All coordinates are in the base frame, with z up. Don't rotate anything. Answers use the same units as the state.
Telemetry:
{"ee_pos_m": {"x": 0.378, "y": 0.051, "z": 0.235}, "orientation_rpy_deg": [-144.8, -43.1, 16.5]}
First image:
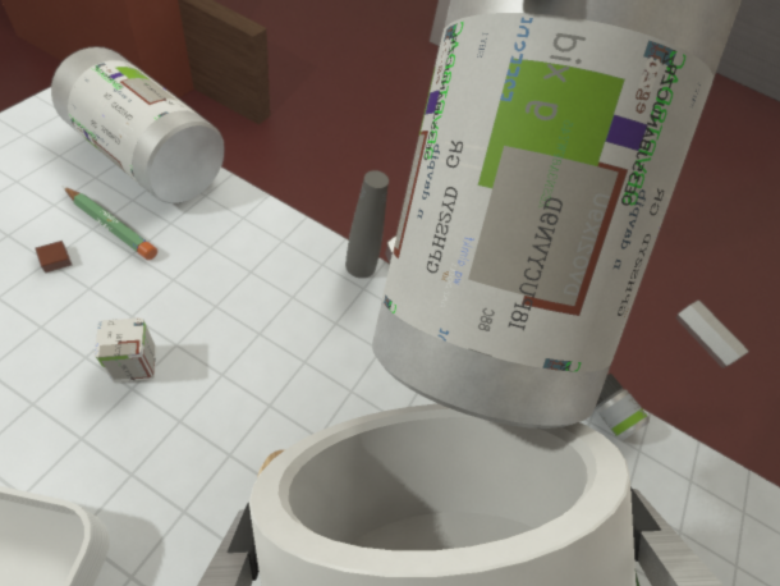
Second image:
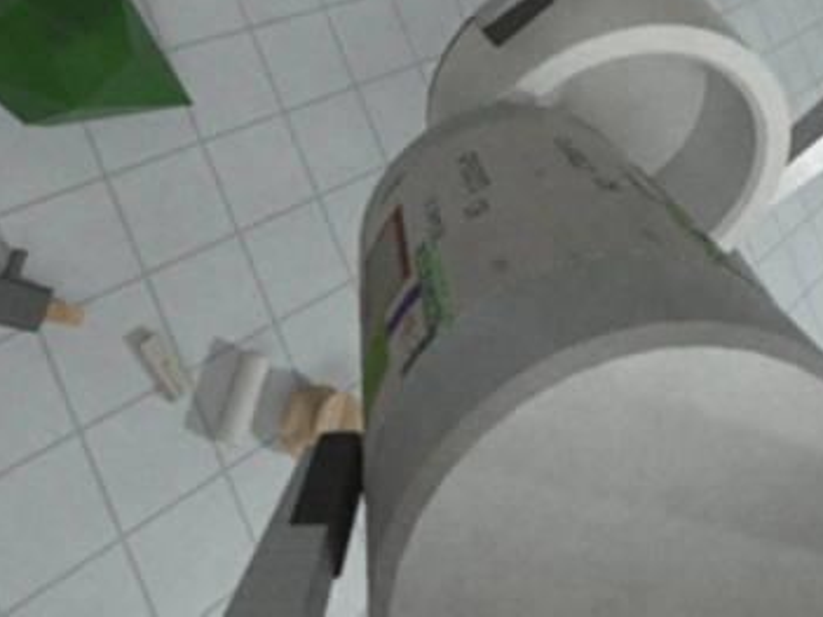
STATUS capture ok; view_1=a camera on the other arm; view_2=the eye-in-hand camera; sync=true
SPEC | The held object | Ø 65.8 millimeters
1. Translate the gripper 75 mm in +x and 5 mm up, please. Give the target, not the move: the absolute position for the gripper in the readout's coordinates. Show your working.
Now at {"x": 0.378, "y": 0.051, "z": 0.235}
Move by {"x": 0.075, "y": 0.000, "z": 0.005}
x: 0.378 + 0.075 = 0.453
y: 0.051 + 0.000 = 0.051
z: 0.235 + 0.005 = 0.240
=> {"x": 0.453, "y": 0.051, "z": 0.240}
